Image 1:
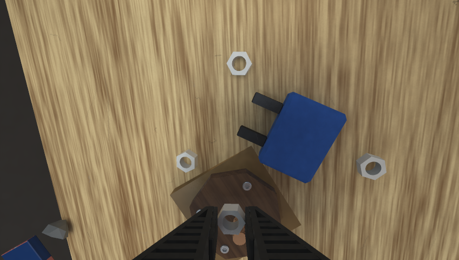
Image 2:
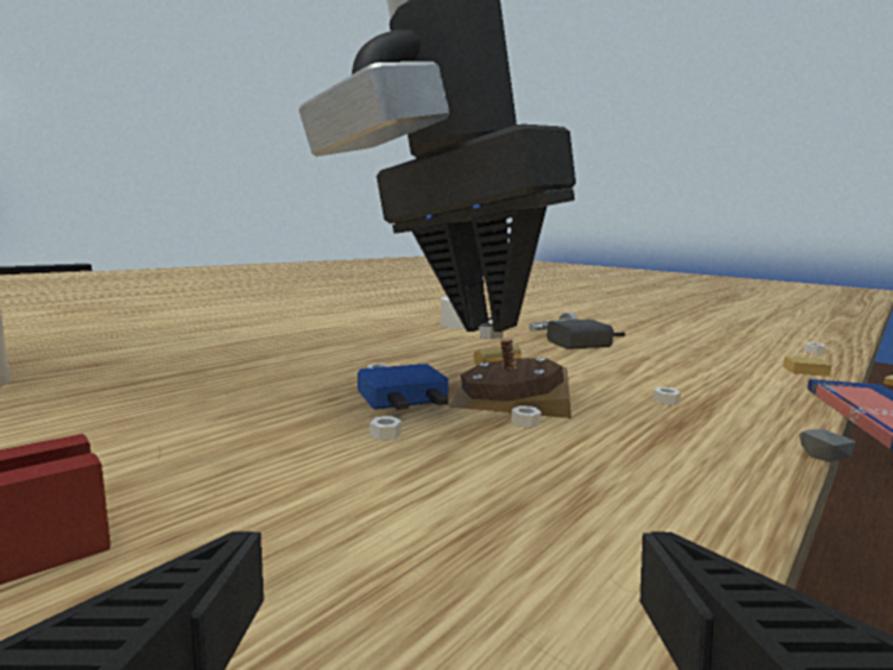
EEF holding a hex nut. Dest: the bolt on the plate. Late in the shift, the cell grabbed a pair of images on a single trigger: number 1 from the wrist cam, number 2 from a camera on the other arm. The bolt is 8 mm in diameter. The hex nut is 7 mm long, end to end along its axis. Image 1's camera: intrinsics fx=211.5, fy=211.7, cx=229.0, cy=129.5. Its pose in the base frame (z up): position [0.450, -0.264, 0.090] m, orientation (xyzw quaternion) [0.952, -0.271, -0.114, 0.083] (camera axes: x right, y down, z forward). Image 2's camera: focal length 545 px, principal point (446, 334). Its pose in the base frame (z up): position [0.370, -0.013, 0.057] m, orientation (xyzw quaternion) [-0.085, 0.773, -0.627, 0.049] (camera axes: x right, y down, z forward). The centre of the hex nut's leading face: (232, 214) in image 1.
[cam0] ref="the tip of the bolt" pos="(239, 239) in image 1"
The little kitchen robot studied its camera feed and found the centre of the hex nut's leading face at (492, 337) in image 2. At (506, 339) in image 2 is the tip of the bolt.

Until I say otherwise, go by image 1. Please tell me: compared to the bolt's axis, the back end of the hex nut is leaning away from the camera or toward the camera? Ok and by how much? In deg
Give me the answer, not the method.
2° away
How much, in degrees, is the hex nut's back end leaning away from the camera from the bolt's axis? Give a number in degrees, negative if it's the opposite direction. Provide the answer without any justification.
2
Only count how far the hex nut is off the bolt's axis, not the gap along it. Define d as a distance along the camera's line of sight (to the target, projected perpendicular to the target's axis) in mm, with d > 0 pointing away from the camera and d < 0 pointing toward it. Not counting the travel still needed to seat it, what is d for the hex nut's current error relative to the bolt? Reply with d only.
-17.7
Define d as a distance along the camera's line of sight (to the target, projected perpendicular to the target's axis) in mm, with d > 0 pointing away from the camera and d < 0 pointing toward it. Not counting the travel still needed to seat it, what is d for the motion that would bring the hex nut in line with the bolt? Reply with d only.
17.7
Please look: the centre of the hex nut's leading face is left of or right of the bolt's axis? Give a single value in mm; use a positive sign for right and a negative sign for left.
-4.1
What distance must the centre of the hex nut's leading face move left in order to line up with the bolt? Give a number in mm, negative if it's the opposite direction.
-4.1
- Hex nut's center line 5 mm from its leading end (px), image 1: (230, 220)
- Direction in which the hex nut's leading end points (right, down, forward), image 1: [0.12, -0.17, 0.98]
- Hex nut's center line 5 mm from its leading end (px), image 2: (491, 328)
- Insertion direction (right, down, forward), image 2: [0.14, 0.98, 0.18]
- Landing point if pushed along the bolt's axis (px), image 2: (493, 346)
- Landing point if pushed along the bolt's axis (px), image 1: (232, 209)
